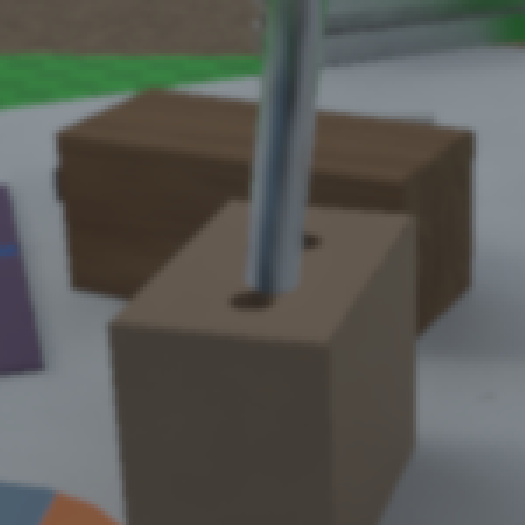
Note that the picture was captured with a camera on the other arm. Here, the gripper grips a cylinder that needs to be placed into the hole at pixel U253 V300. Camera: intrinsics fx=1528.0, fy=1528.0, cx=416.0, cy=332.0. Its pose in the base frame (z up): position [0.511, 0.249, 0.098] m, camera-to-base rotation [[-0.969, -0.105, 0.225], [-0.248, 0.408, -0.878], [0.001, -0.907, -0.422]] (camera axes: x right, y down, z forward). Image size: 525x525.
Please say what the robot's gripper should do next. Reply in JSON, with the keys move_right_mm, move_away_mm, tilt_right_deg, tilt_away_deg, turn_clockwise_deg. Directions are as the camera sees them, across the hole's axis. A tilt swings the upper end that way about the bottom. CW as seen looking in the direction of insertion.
{"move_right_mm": -1.9, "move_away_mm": 17.9, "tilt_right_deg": -7, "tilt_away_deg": 8, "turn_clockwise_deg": 0}

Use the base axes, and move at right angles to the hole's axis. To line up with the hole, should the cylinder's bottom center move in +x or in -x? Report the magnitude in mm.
8.1 mm +x

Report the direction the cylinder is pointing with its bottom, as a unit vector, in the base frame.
[0.16, -0.09, -0.98]

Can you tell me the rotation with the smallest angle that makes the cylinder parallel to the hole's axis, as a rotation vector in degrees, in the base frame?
[5, 9, 0]

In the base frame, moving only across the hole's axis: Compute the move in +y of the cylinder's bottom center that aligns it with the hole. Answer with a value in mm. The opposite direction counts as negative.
-16.1

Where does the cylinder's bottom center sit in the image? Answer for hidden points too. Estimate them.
(271, 284)

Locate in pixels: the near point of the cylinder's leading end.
(271, 295)

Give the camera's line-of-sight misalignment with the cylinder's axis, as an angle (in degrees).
58.9

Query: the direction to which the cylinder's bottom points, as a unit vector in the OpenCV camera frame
[-0.13, 0.84, 0.53]

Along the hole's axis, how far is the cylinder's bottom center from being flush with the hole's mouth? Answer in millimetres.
9.4 mm

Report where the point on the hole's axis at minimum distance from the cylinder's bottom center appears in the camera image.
(249, 218)

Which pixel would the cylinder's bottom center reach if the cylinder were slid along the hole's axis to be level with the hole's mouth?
(275, 374)

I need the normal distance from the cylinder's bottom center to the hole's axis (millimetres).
18.0
